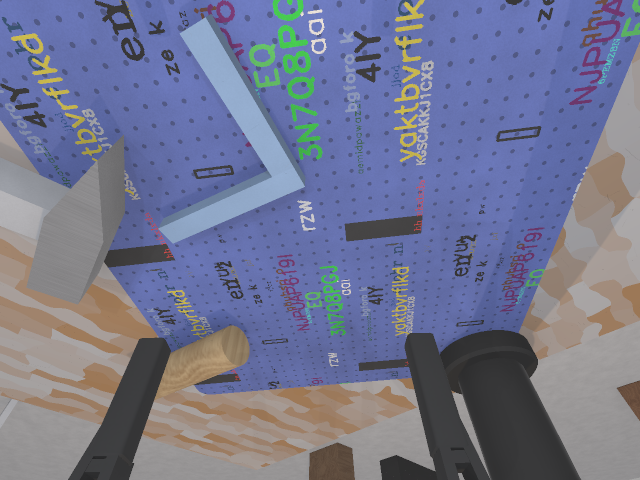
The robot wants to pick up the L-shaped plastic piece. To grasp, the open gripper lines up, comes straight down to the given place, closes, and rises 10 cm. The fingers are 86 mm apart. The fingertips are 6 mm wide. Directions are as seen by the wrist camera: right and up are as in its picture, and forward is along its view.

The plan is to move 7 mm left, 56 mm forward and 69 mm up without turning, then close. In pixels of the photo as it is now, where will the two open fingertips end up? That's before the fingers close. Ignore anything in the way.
(201, 179) and (365, 178)

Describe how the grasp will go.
The fingers miss it, and close on air.
